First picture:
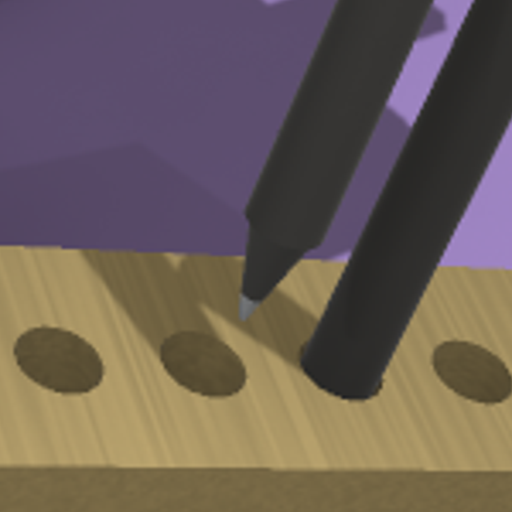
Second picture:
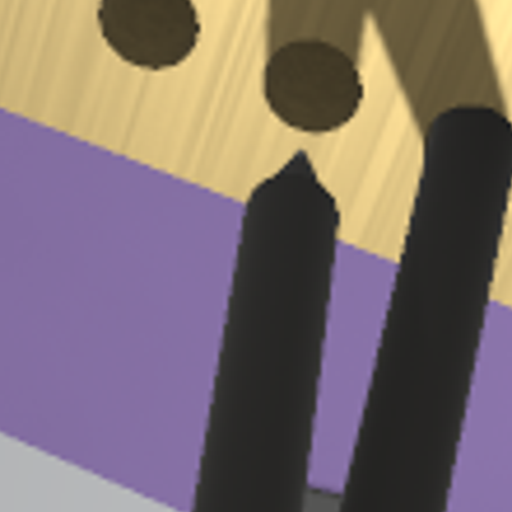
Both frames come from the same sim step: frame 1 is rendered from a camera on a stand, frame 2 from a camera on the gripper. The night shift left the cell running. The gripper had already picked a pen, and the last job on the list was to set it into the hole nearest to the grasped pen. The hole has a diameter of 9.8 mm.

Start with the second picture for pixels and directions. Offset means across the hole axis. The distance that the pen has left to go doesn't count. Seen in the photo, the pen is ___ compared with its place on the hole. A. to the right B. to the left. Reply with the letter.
A

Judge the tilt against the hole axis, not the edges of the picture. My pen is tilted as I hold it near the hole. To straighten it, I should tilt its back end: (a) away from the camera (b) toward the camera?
a

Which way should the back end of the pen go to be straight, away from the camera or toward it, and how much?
Away from the camera, 5.6 degrees.

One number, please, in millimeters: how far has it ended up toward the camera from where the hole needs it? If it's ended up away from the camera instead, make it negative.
-1.7 mm

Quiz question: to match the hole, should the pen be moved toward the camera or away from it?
Toward it

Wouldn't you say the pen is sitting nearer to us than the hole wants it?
No

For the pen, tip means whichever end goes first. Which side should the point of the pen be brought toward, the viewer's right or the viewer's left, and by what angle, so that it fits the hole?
The viewer's right, 3.9°
